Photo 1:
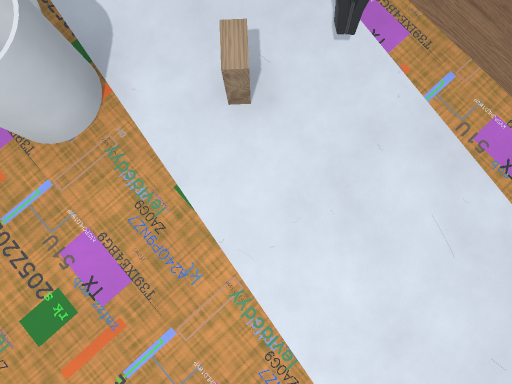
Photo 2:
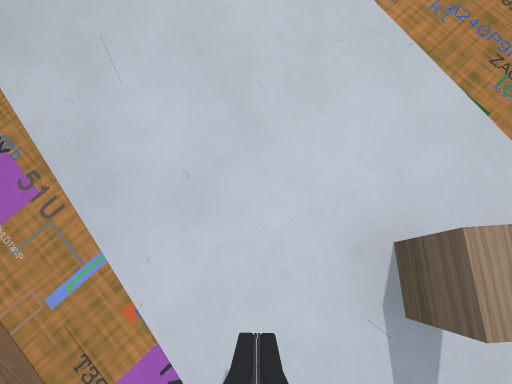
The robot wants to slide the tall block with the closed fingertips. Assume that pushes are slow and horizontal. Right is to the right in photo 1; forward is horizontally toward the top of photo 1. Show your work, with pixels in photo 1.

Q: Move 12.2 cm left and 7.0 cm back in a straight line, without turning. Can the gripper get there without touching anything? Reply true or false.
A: Path of the gripper's tip: [344, 27] to [194, 108]
Height above the table: 4.2 cm to 4.2 cm
After 7.8 cm, a finger hits the tall block at [246, 24].
Answer: false
